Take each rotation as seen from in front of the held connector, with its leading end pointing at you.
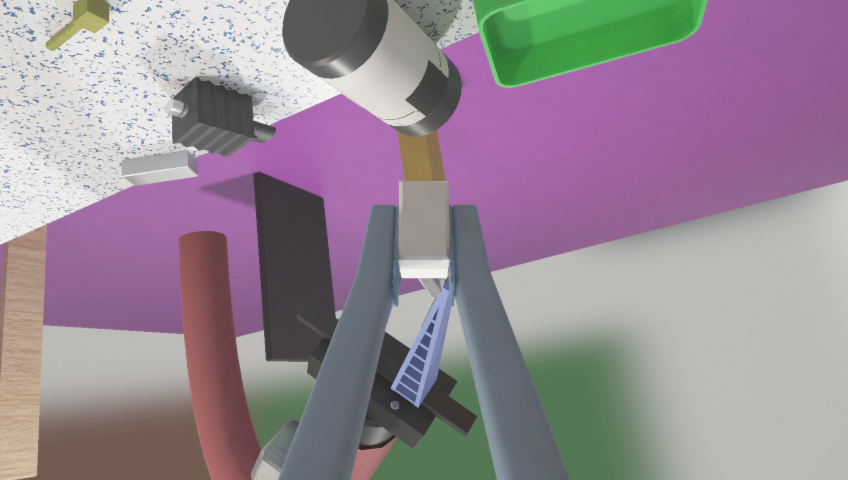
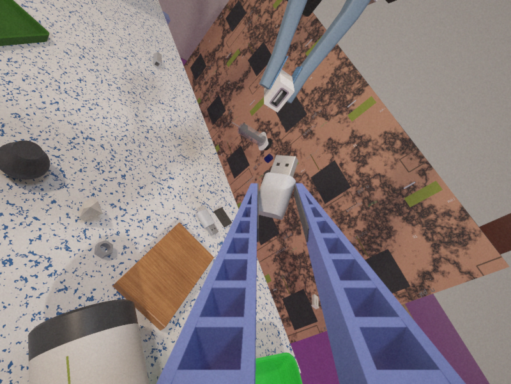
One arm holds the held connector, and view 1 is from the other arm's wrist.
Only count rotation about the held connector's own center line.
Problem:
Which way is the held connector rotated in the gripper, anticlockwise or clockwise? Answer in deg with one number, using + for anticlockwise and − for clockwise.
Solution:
-28.2
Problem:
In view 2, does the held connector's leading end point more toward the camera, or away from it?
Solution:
Away
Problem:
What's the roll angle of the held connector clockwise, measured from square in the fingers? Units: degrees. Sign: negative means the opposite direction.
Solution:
28.2
